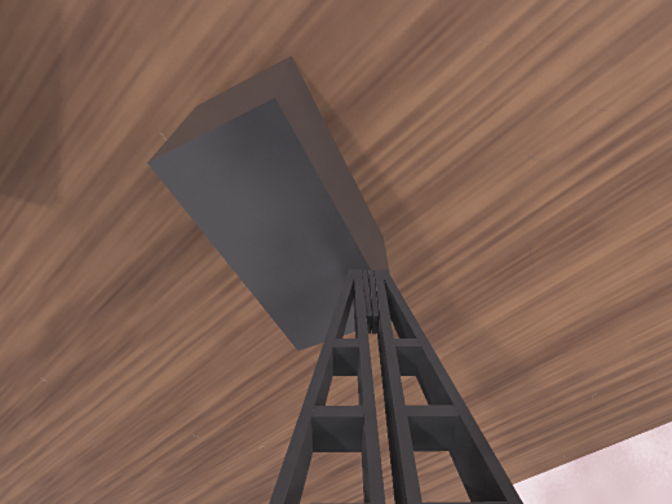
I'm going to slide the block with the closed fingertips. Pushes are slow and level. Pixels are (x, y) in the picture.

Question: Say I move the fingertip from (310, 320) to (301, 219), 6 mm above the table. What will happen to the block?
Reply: It slides along with almost no turn.
